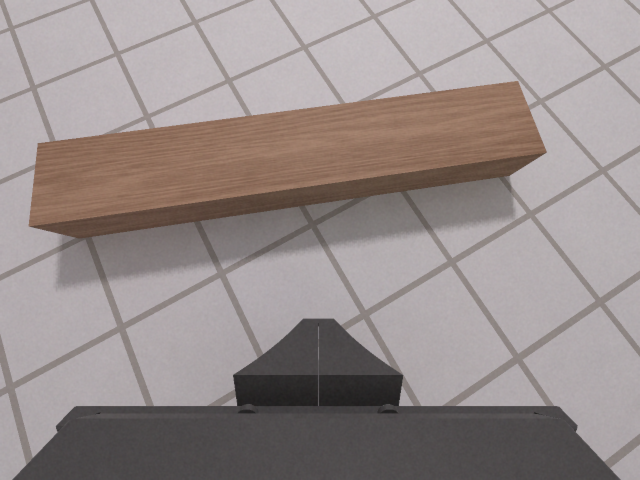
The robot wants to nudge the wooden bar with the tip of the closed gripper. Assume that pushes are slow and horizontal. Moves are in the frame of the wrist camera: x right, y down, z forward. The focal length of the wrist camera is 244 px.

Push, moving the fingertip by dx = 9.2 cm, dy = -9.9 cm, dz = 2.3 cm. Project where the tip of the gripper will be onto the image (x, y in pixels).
(488, 134)

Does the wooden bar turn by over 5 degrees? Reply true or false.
true

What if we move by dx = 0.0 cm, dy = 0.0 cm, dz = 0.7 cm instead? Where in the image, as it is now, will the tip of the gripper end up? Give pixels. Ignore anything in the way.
(318, 327)

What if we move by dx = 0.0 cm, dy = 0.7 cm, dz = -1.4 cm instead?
(318, 364)

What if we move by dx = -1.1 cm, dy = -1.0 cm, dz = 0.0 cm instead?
(293, 310)

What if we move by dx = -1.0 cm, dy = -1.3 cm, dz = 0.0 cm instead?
(295, 303)
